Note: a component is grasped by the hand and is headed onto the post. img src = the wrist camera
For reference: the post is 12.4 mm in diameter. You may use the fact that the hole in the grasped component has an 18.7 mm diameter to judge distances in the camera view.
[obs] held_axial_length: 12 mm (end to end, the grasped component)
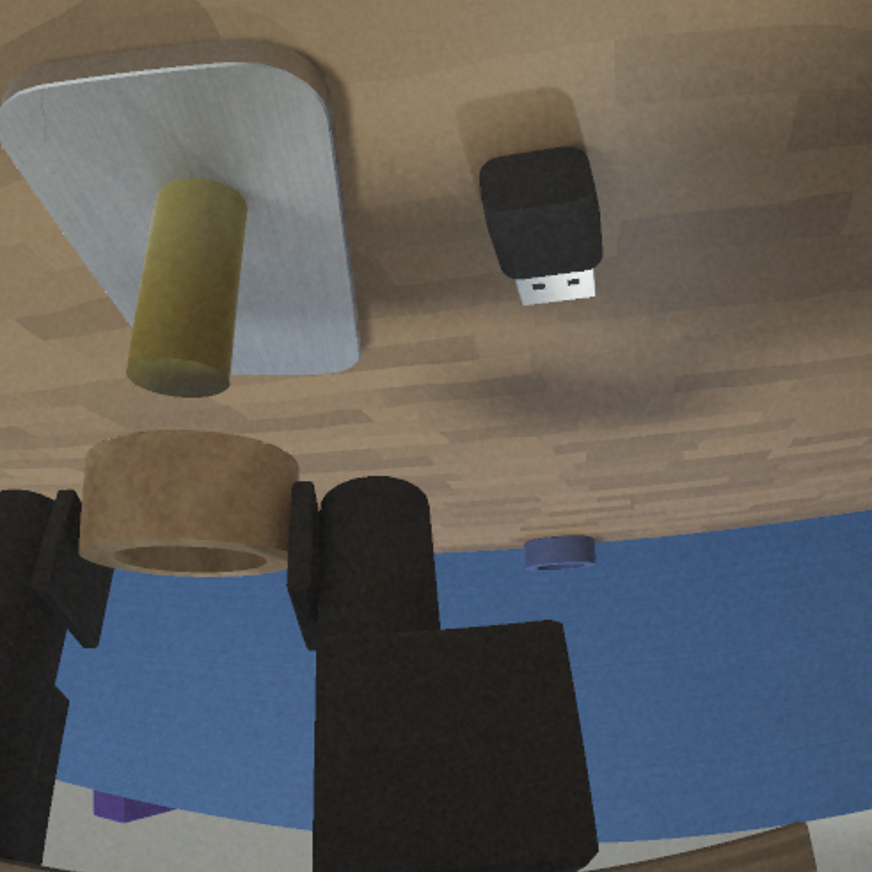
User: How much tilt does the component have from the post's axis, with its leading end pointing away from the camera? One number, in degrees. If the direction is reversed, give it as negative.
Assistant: 3

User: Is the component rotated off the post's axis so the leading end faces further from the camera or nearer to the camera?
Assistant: Further

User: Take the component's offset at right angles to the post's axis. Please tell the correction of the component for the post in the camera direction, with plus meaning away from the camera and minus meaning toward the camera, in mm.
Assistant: -8.3 mm

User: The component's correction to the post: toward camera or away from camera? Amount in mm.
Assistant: Toward camera, 8.3 mm.

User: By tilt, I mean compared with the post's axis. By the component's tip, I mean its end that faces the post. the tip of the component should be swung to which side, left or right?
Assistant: right

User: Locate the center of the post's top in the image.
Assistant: [177, 379]

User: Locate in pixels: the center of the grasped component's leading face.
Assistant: [192, 465]

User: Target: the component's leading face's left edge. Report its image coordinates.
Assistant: [86, 459]

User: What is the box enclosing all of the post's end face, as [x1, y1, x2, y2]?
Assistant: [125, 358, 229, 397]

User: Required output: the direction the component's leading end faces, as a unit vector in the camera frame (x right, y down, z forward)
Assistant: [-0.04, -0.91, 0.42]

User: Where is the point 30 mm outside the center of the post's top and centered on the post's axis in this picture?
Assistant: [153, 640]

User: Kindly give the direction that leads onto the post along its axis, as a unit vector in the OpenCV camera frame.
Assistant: [0.03, -0.92, 0.39]

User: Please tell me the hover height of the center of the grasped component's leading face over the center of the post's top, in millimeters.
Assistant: 8.1

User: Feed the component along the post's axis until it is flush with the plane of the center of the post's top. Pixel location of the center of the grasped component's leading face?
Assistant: [198, 404]

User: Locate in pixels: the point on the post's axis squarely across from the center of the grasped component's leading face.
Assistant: [170, 445]

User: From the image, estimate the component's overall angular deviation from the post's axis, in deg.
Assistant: 4
